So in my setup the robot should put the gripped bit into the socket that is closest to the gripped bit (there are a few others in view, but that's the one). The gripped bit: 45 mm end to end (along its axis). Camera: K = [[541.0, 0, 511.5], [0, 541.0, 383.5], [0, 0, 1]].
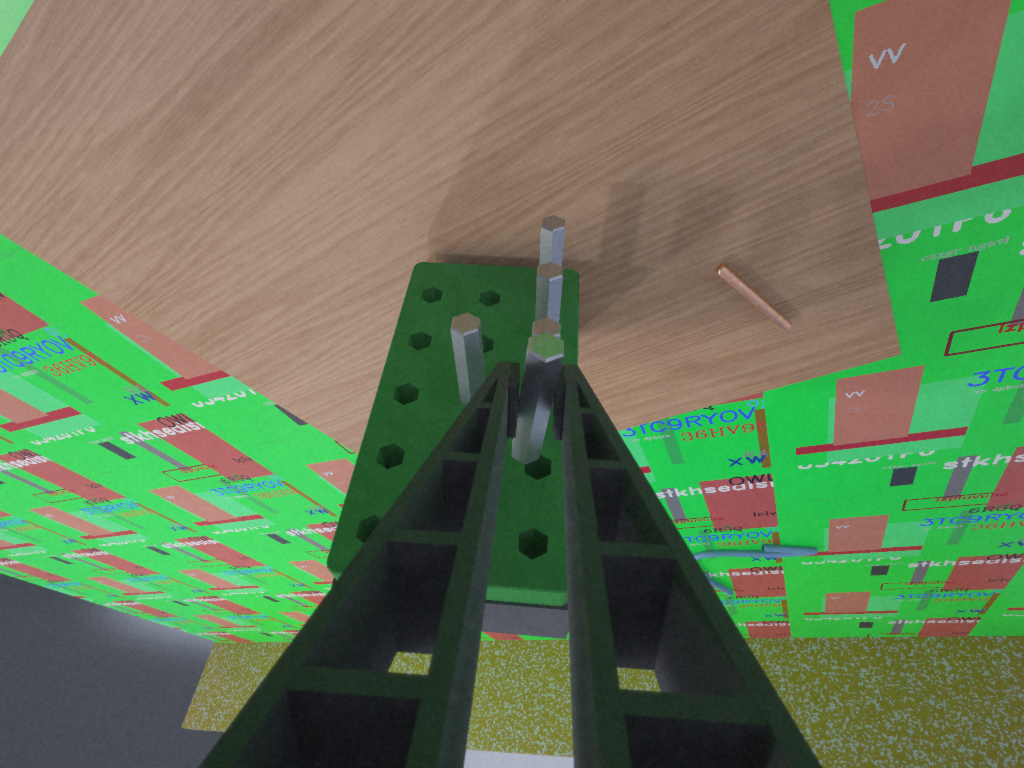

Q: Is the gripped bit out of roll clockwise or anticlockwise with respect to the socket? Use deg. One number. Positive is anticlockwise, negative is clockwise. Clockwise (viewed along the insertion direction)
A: 1
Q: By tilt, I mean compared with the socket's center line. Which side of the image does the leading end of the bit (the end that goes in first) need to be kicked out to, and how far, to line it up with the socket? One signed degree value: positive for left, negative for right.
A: -5°
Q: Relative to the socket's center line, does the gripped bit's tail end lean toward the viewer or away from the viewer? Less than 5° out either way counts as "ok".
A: ok
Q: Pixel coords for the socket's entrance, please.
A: (537, 466)
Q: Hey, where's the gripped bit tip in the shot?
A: (525, 451)
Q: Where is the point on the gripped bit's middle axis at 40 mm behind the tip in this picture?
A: (543, 359)
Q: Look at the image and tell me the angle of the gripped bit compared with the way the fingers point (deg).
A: 62°
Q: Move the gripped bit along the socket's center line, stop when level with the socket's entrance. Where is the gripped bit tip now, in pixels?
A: (524, 467)
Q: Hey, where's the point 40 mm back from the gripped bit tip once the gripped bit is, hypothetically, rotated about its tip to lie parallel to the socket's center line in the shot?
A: (527, 358)
